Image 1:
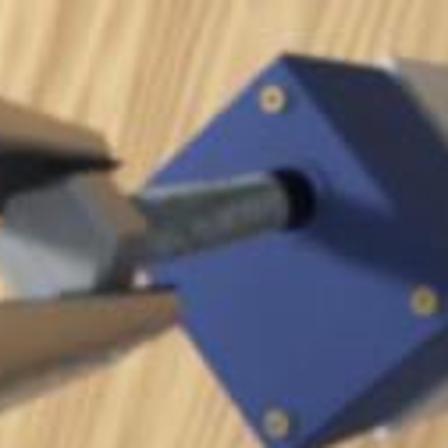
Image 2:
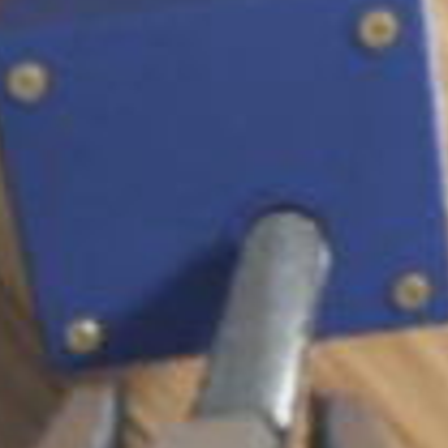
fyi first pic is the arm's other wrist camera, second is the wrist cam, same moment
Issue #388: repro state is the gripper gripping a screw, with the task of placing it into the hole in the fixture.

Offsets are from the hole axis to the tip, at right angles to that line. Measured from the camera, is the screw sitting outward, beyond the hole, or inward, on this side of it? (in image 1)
Outward
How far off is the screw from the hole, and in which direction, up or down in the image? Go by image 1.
1 mm down
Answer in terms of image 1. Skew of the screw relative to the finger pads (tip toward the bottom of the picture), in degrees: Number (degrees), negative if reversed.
-7
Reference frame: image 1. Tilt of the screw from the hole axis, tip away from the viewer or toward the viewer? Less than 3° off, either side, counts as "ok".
away
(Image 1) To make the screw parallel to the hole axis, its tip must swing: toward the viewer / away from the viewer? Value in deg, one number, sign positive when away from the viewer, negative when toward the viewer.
-5
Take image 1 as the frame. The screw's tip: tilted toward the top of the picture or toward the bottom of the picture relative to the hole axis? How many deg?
3° up
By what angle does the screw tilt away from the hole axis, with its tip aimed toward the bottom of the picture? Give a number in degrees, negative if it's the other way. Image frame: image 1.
-3
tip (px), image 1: (259, 206)
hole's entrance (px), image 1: (287, 199)
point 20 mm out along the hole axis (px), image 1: (227, 202)
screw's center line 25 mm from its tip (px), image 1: (191, 219)
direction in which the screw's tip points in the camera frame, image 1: [0.37, -0.08, 0.93]
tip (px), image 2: (285, 249)
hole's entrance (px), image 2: (285, 247)
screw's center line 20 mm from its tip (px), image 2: (266, 324)
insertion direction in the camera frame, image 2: [0.06, -0.47, 0.88]
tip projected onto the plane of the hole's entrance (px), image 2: (286, 231)
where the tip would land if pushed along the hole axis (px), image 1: (277, 205)
